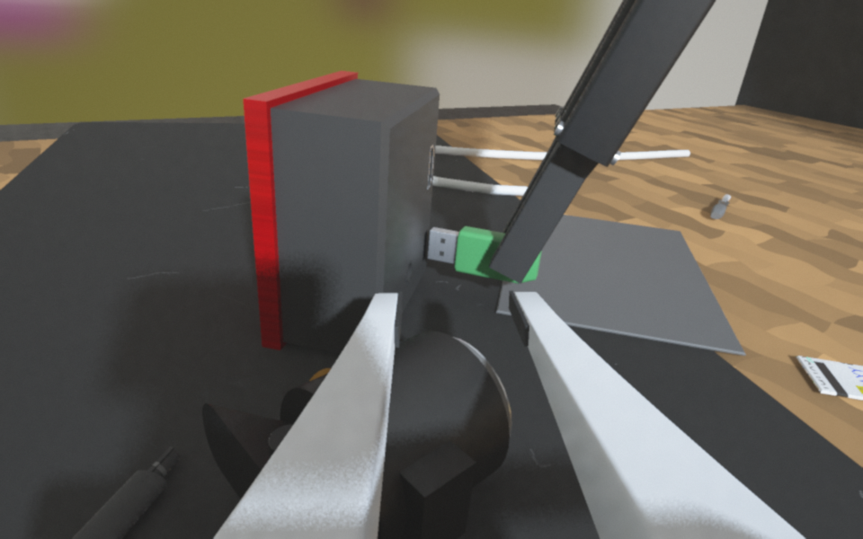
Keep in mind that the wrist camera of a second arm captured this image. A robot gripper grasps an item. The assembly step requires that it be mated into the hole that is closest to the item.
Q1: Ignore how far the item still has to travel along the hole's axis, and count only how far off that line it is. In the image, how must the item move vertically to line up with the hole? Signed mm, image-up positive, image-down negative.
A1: -1.5 mm

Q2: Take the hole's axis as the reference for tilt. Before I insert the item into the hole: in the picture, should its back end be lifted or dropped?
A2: Lifted

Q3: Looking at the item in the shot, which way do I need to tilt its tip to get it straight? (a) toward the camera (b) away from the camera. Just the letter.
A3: a

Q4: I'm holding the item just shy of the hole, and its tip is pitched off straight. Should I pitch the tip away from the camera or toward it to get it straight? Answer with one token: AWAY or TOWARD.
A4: TOWARD
